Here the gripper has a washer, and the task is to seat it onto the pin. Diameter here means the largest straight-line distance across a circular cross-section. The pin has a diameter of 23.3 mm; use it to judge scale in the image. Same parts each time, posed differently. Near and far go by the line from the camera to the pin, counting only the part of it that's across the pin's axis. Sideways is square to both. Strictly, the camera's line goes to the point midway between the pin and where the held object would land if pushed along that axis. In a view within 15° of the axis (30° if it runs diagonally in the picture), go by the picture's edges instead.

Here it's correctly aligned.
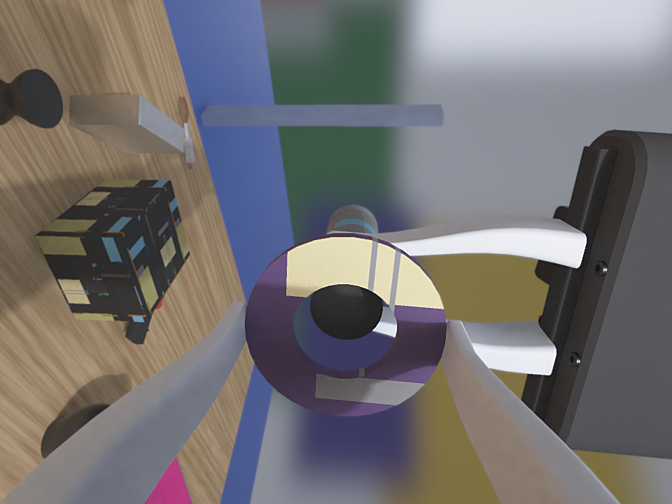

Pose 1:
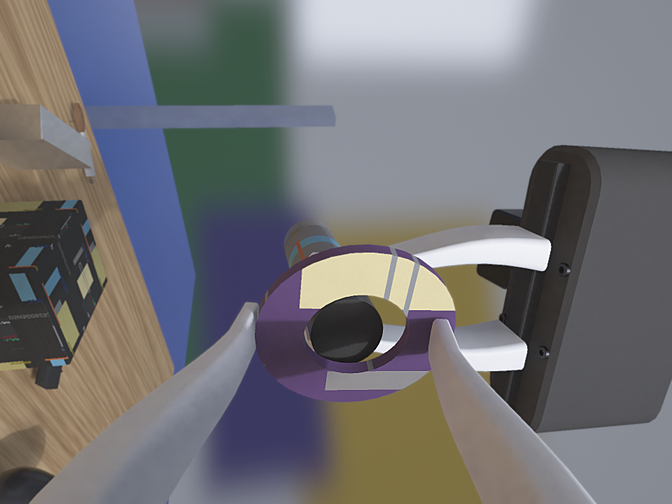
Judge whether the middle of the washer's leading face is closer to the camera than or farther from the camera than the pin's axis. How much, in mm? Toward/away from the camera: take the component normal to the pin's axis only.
closer, 5.6 mm
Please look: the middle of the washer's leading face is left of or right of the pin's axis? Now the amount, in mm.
right, 2.9 mm
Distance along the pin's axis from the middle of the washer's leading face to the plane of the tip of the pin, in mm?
7.5 mm

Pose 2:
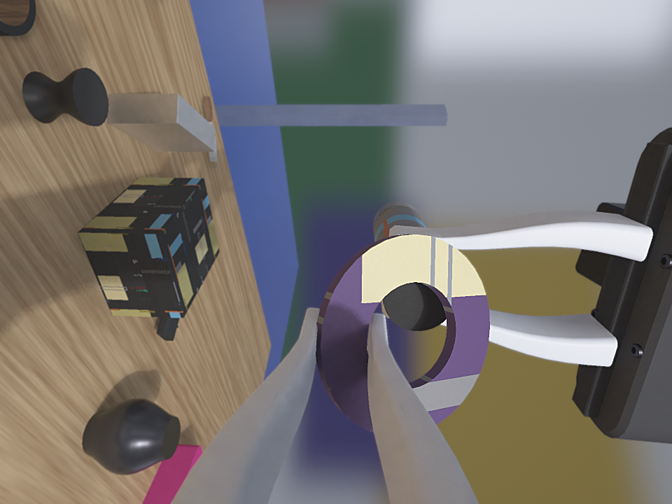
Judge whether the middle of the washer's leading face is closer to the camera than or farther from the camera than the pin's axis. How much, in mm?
farther, 0.7 mm
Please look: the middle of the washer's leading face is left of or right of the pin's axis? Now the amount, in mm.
left, 6.4 mm
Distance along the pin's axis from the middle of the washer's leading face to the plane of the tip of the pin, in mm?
17.7 mm

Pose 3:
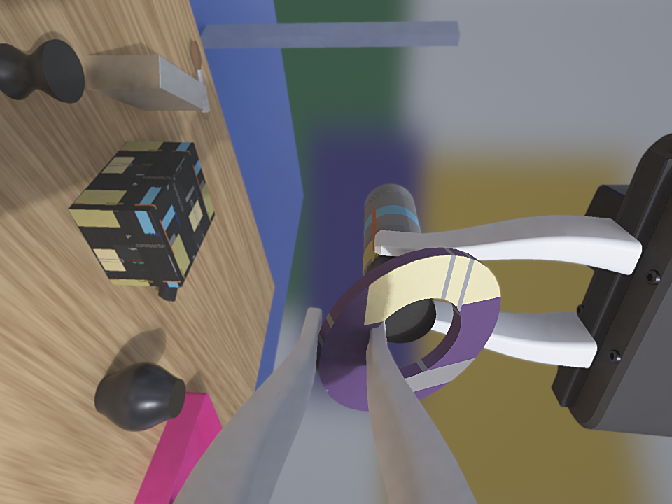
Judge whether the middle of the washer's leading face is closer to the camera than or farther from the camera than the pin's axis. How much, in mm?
closer, 6.3 mm
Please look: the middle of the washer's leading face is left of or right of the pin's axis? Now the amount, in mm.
right, 1.7 mm
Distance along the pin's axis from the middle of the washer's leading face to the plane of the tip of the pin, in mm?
16.1 mm

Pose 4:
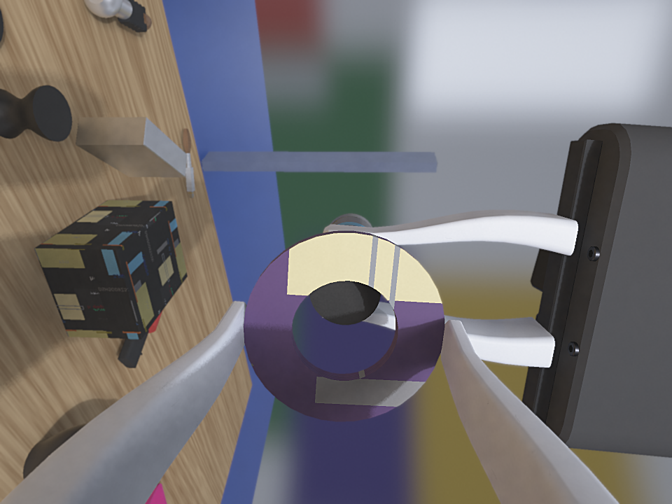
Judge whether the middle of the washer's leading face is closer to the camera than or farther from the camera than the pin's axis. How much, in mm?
farther, 6.2 mm
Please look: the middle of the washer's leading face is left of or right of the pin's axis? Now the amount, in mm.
right, 0.8 mm
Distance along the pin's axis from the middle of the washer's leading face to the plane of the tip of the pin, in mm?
14.3 mm

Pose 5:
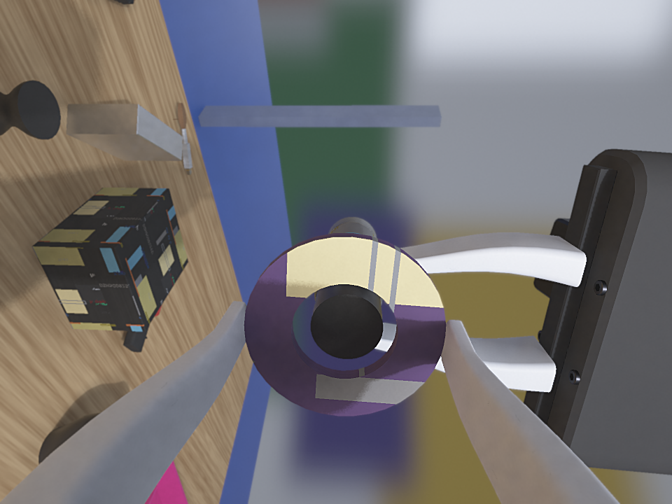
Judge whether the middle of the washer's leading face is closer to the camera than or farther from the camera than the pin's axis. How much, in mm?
closer, 5.9 mm
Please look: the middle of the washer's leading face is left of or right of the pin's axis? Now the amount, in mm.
left, 0.7 mm
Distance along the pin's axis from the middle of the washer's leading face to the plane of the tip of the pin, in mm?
9.9 mm
